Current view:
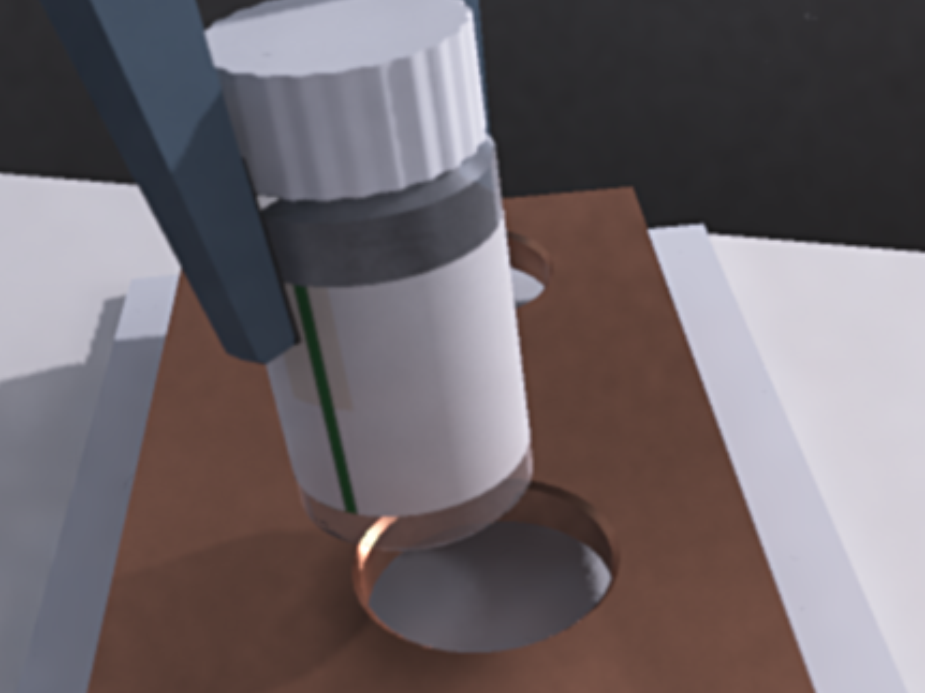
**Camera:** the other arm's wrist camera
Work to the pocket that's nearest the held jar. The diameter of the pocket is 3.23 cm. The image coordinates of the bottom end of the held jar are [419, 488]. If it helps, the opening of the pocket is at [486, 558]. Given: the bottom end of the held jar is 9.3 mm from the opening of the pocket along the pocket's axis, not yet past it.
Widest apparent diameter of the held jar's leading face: 198 px
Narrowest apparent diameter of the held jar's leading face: 113 px
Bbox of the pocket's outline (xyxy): [361, 482, 612, 646]
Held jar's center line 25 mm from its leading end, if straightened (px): [393, 313]
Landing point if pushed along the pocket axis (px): [427, 545]
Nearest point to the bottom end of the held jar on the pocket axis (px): [480, 501]
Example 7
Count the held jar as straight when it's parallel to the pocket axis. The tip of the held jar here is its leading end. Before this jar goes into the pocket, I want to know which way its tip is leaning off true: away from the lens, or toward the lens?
Toward the lens
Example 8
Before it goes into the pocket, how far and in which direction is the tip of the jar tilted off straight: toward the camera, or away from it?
2° toward the camera
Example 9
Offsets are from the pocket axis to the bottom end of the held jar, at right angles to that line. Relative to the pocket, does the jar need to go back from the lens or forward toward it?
Forward toward the lens, 4 mm.
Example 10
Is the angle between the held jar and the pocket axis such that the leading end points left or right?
Right
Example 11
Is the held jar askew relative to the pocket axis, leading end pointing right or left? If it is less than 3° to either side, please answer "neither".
neither
